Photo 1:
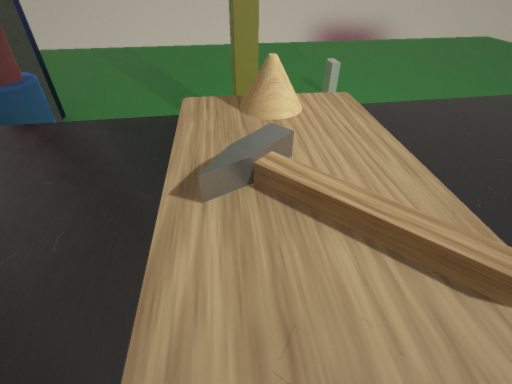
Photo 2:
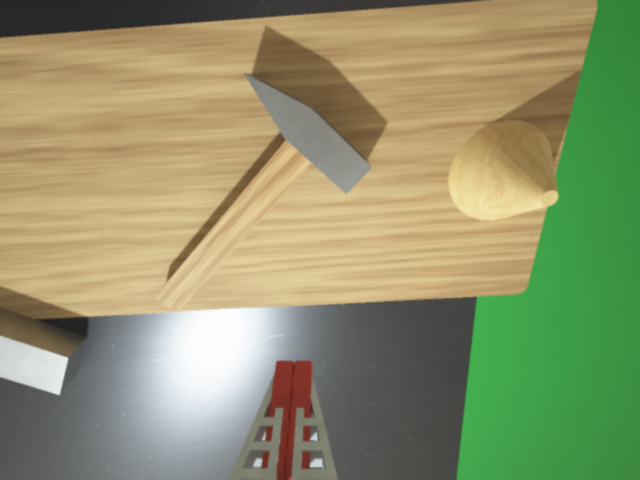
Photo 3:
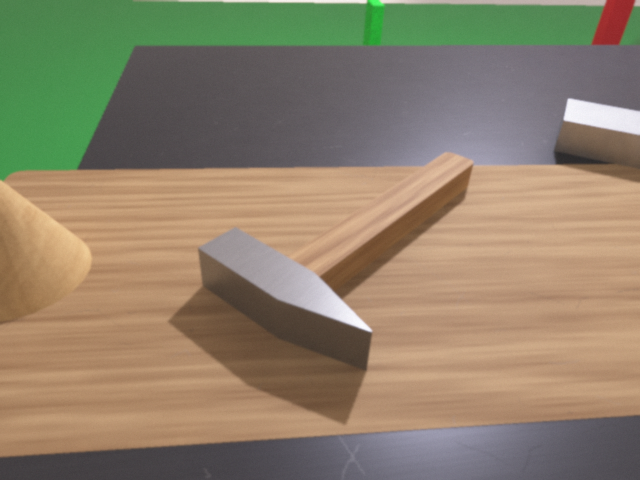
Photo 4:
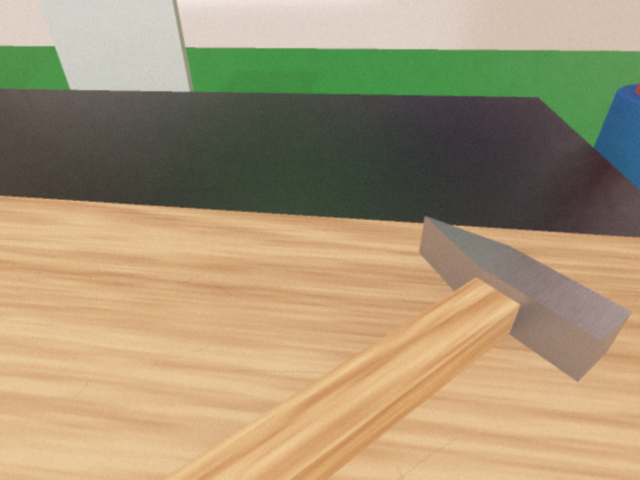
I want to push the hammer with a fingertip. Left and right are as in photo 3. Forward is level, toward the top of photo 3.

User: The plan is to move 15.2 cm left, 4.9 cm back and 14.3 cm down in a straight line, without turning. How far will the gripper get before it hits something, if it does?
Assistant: About 19.0 cm
